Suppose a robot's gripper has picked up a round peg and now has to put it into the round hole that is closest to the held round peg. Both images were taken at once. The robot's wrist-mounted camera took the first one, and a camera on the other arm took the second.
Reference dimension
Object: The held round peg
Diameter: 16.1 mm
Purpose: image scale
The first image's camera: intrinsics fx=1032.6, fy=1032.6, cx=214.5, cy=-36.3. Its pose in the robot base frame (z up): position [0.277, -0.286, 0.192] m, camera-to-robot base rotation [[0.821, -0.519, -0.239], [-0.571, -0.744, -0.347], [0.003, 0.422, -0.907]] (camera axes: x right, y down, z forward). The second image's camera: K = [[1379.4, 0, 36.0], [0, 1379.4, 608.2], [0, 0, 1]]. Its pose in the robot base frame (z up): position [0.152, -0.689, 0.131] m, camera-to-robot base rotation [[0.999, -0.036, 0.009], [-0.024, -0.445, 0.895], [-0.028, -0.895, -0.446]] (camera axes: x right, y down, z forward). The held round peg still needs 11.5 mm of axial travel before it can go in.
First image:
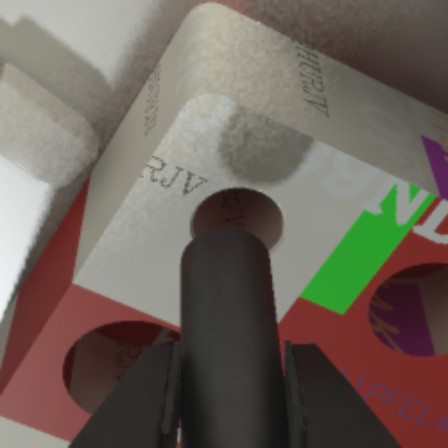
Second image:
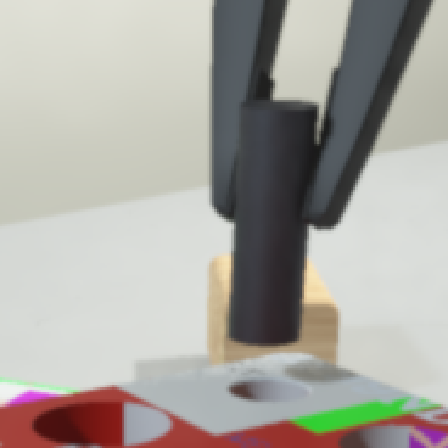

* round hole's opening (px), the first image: (238, 226)
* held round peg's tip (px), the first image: (225, 263)
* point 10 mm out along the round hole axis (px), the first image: (239, 262)
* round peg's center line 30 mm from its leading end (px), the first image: (233, 398)
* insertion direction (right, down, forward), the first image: [0.00, -0.42, 0.91]
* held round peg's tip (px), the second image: (263, 336)
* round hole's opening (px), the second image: (269, 389)
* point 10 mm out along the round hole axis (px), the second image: (271, 345)
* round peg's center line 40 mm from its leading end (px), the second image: (276, 147)
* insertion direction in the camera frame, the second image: [0.03, 0.89, 0.45]
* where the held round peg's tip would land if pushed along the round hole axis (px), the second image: (261, 386)
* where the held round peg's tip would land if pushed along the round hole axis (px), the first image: (224, 221)
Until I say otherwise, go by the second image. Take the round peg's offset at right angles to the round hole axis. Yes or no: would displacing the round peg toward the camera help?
Yes
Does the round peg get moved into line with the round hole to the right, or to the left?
right
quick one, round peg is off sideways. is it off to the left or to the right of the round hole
to the left
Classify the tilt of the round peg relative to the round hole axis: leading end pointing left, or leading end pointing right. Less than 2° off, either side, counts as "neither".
neither
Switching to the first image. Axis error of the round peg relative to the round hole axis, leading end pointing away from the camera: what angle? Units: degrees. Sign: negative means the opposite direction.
0
